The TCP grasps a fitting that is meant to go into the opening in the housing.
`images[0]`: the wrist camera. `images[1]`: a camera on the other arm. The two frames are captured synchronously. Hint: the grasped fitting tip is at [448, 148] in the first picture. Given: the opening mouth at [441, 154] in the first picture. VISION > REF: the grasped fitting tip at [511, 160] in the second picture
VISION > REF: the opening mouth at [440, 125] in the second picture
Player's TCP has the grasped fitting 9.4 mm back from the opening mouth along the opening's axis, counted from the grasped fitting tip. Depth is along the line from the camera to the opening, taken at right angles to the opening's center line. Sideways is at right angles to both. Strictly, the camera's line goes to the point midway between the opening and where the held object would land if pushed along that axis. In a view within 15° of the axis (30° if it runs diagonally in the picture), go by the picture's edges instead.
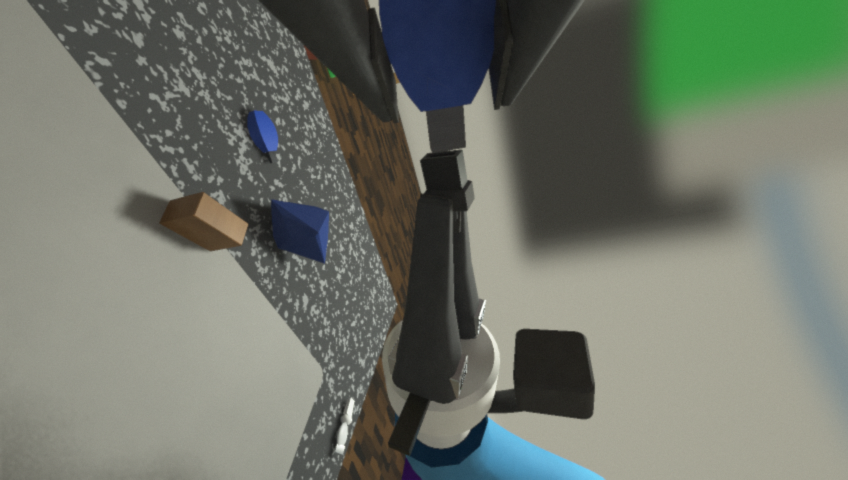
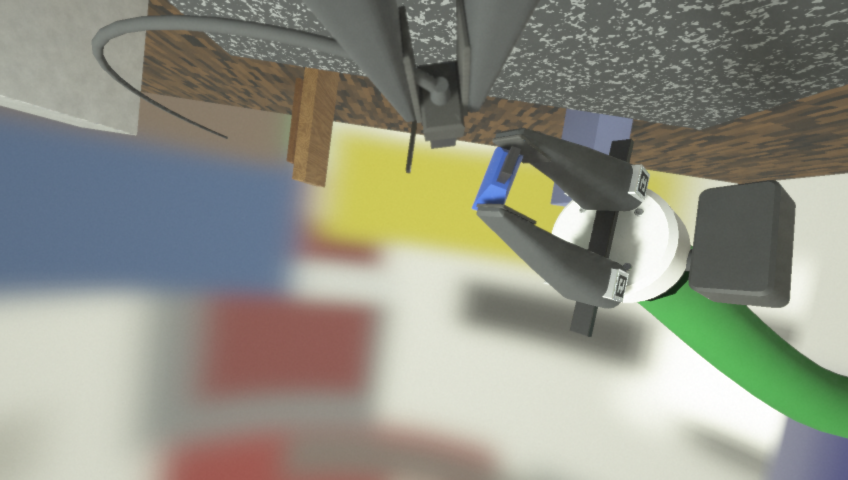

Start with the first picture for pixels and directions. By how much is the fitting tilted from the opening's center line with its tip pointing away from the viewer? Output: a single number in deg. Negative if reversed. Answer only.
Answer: 1
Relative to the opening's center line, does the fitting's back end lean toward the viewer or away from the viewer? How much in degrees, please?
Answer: Toward, 1°
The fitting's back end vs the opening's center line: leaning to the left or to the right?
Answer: Right
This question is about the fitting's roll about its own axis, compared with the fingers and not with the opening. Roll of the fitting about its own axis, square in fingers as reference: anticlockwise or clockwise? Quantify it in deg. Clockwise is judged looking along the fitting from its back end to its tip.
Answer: Anticlockwise, 7°
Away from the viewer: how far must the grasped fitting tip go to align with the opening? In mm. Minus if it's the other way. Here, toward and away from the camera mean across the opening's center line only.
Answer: 28.3
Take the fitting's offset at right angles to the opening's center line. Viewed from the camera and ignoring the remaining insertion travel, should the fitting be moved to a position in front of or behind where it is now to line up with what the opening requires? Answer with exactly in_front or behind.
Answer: behind
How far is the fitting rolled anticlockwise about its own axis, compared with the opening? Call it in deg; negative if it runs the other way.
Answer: 28
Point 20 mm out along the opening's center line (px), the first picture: [431, 103]
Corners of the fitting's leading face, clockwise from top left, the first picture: [431, 150], [463, 144], [465, 147], [432, 153]
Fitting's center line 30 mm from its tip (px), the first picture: [438, 39]
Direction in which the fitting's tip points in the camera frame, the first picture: [0.13, 0.84, 0.52]
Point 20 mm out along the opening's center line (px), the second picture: [441, 142]
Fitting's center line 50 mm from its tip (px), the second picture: [491, 191]
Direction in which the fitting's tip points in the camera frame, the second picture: [-0.05, -0.09, -0.99]
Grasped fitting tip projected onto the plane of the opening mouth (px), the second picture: [517, 153]
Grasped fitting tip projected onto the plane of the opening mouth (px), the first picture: [453, 176]
